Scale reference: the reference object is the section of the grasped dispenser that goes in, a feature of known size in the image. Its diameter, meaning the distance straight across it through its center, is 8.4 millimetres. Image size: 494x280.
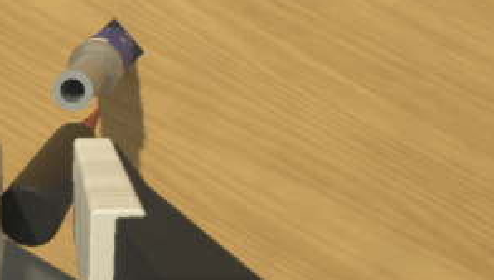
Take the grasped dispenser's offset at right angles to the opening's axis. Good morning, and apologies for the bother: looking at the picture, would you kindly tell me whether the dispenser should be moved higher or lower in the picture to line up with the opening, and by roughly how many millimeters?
Higher, by 4.6 mm
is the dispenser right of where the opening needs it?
yes
